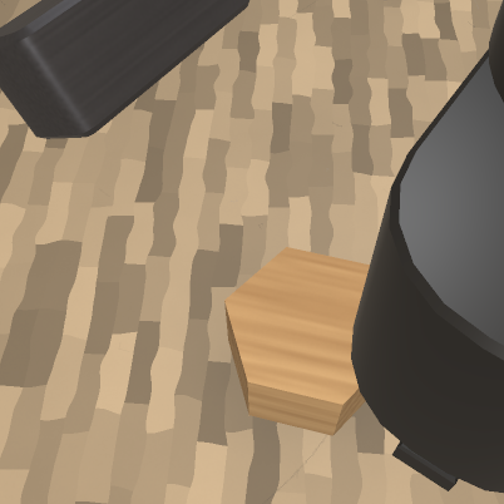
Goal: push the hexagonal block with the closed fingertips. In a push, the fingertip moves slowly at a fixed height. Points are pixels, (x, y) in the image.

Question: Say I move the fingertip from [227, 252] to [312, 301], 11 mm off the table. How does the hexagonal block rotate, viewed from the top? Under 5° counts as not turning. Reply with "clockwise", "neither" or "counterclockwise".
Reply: clockwise
